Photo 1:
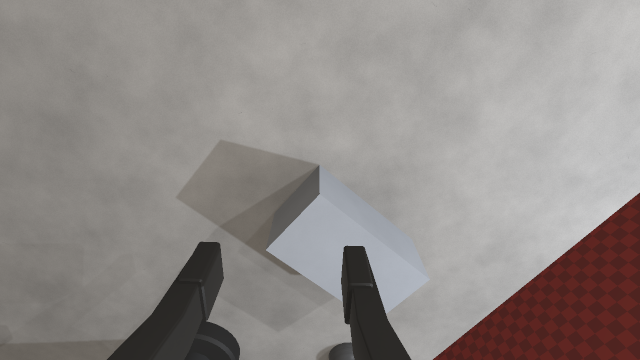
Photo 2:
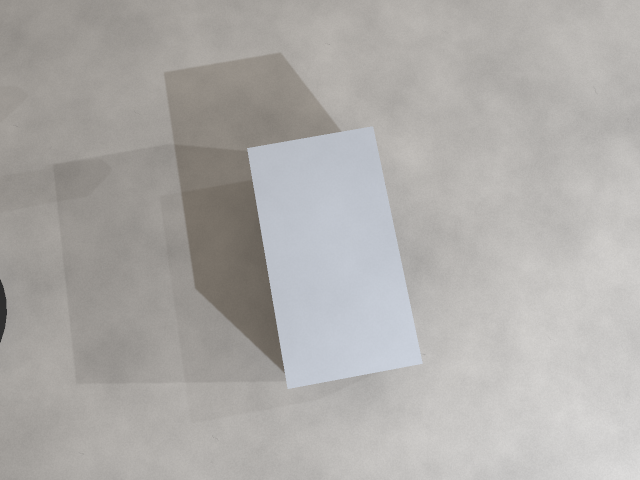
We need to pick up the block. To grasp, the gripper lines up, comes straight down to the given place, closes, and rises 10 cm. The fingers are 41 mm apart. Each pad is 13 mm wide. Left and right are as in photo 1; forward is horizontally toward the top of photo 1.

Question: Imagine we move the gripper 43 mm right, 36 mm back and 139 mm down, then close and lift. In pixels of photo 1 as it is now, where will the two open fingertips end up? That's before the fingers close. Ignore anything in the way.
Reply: (332, 183) and (384, 185)

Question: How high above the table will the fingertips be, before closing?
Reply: 28 mm

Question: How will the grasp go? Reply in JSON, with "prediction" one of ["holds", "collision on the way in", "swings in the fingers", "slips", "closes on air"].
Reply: {"prediction": "collision on the way in"}

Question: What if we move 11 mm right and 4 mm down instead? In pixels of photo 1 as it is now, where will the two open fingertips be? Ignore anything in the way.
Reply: (255, 254) and (371, 257)

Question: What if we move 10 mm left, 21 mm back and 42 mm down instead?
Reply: (230, 240) and (314, 242)
